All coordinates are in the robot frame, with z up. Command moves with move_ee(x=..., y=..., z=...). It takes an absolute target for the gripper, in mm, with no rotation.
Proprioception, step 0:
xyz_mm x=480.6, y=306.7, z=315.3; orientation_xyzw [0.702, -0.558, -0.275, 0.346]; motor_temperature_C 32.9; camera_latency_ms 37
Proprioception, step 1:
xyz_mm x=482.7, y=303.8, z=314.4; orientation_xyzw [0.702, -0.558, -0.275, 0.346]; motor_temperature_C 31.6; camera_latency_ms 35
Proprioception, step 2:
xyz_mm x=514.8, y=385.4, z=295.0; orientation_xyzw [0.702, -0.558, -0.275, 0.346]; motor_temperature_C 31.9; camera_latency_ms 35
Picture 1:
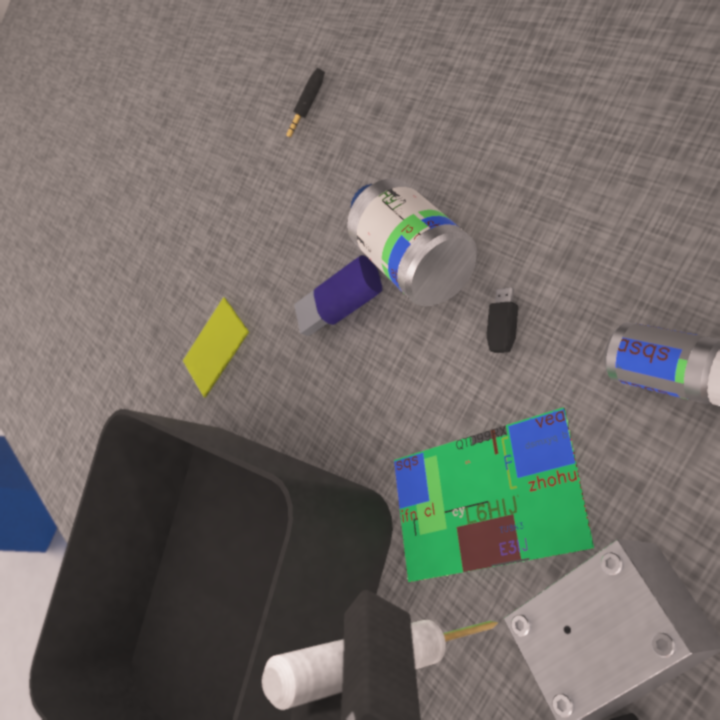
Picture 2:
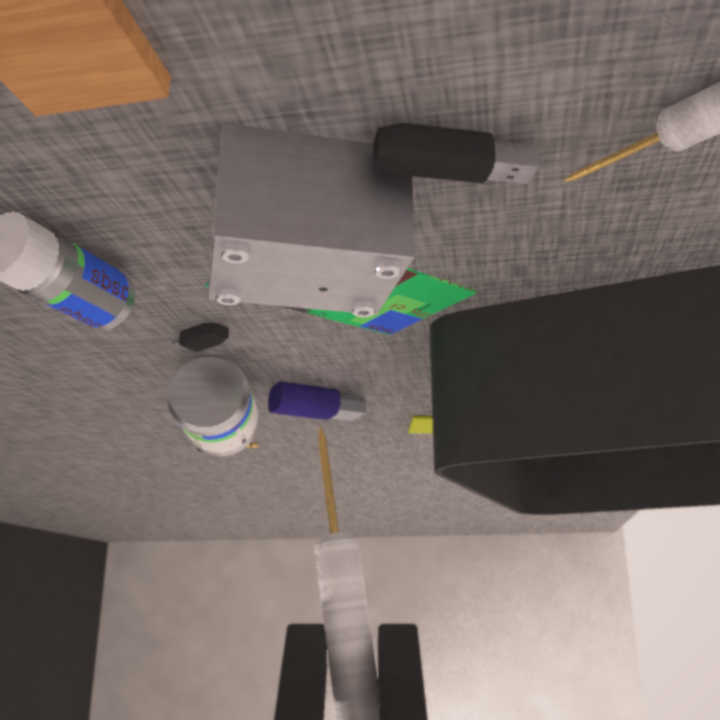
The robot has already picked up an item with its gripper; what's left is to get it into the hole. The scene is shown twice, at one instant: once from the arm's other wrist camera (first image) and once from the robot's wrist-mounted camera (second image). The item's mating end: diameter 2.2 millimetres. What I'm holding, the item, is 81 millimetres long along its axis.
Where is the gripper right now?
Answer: x=514.8, y=385.4, z=295.0
